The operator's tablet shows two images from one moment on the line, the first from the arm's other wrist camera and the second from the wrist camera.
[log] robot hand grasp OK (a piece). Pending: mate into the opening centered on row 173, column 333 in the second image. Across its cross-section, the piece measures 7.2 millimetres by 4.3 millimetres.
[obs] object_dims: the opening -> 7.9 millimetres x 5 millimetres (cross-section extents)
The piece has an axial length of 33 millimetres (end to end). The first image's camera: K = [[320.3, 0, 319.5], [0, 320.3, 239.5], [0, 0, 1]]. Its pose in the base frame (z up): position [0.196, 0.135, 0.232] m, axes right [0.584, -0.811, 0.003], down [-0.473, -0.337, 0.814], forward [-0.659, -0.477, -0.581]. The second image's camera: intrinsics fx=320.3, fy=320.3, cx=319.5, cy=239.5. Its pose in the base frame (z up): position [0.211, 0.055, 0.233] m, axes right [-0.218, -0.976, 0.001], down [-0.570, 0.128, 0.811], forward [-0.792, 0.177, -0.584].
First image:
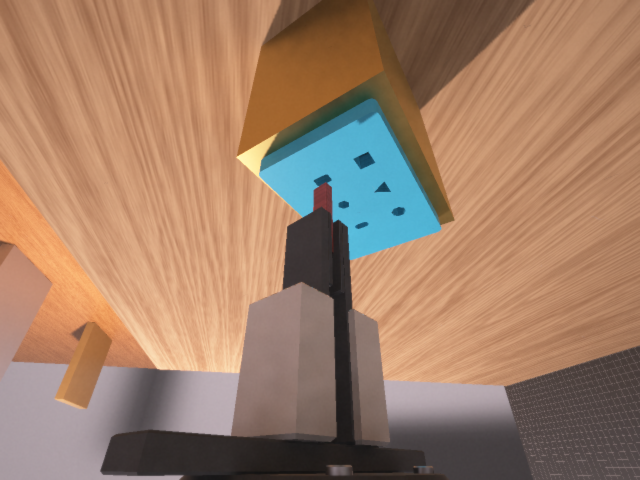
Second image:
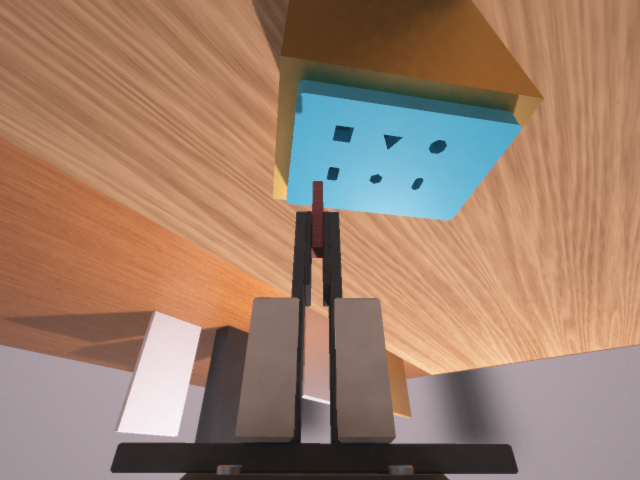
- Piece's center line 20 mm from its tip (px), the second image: [317, 224]
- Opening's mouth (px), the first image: [322, 180]
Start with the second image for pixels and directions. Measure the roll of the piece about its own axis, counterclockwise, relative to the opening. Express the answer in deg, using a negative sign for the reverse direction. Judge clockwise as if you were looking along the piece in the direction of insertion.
8
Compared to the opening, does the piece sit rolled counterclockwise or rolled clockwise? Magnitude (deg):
8° counterclockwise
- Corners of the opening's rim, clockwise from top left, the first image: [312, 180], [327, 173], [332, 180], [318, 186]
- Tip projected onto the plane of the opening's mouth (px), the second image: [318, 164]
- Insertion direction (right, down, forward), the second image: [0.00, -0.81, 0.58]
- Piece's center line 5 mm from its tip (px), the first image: [322, 197]
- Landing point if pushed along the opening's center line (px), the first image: [322, 165]
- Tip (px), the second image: [317, 187]
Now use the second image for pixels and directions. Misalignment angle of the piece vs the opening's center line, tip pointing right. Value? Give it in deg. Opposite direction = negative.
0
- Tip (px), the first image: [322, 188]
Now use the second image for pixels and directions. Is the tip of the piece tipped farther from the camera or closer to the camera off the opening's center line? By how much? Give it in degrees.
0°
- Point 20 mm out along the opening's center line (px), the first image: [323, 212]
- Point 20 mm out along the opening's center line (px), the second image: [334, 206]
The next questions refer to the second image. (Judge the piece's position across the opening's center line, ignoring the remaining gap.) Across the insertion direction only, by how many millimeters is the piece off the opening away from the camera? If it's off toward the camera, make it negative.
-6.0 mm
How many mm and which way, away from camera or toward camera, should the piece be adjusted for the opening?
6.0 mm away from the camera.
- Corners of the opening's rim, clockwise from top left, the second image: [329, 166], [340, 168], [336, 180], [326, 179]
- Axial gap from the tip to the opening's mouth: 14.5 mm
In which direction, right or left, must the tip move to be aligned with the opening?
Right
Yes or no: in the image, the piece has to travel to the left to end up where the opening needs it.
No
